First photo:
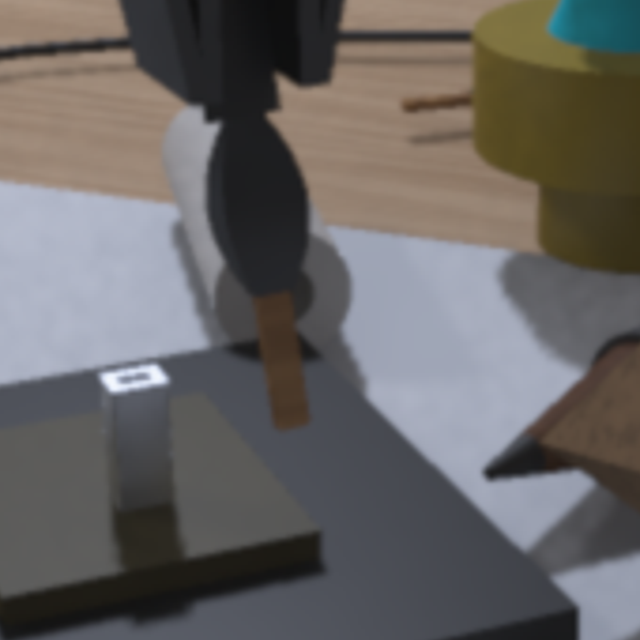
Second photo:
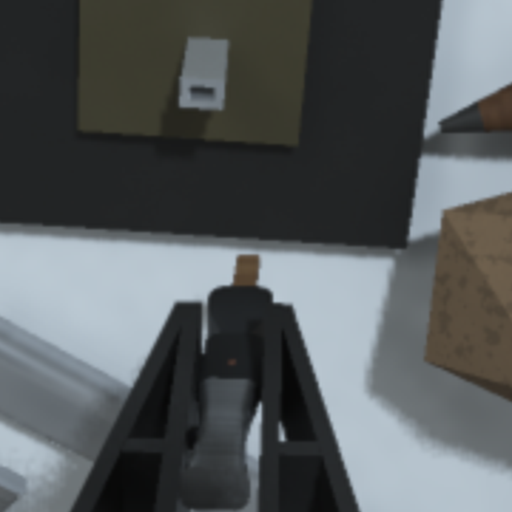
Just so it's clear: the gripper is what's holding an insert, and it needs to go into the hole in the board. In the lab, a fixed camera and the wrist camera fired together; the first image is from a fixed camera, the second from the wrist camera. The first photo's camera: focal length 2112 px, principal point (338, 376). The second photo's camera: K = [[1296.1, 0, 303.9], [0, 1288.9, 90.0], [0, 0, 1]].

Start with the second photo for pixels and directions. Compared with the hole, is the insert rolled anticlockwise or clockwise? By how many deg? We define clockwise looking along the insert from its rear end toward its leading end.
Can't tell exactly from this view: probably between 23° clockwise and 8° anticlockwise. I'd look again from closer, or from another side.

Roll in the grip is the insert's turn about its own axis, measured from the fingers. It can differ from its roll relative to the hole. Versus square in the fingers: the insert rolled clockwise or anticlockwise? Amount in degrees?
Hard to tell from this view: probably between 17° clockwise and 15° anticlockwise. I'd look again from closer, or from another side.

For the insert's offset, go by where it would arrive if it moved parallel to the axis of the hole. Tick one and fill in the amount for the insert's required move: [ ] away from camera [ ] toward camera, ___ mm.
Toward camera, 26.0 mm

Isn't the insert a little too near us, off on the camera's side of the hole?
No

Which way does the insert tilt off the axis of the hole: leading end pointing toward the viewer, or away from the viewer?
away

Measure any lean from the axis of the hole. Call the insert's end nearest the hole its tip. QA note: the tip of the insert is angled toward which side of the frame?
Right

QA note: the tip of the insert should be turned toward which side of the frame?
Left

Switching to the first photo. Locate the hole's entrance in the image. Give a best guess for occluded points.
(134, 378)

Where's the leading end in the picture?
(292, 426)

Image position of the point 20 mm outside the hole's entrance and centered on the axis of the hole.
(122, 206)

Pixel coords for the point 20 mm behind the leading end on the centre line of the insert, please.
(261, 230)

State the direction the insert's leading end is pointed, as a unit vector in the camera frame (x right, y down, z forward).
[0.15, 0.97, 0.22]

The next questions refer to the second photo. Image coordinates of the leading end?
(248, 259)

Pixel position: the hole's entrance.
(202, 93)

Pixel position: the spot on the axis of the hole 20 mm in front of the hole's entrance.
(193, 159)

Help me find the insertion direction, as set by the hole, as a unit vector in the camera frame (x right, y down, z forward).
[-0.01, -0.44, 0.90]

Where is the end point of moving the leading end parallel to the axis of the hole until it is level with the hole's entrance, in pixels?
(249, 246)

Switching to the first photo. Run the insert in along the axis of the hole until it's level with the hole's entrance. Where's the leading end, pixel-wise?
(293, 459)

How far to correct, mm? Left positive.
16.3 mm

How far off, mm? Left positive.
-16.3 mm

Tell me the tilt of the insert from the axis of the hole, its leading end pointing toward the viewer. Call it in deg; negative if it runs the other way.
12
